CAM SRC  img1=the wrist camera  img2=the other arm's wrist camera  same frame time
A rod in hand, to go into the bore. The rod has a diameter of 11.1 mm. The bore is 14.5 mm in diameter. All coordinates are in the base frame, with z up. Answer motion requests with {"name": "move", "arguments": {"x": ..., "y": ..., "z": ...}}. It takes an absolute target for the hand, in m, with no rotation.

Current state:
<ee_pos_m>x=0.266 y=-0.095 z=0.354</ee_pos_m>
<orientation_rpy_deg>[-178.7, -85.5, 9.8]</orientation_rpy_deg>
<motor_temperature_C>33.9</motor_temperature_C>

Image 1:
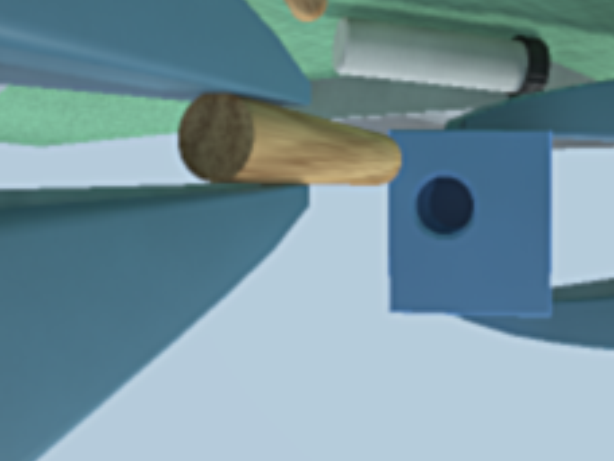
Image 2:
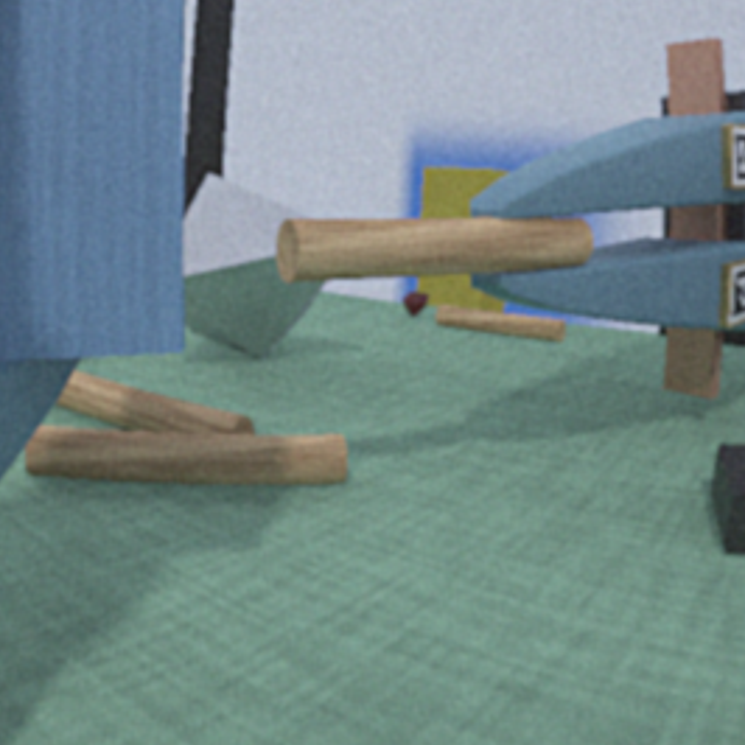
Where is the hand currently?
x=0.266 y=-0.095 z=0.354

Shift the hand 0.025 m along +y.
{"name": "move", "arguments": {"x": 0.266, "y": -0.070, "z": 0.354}}
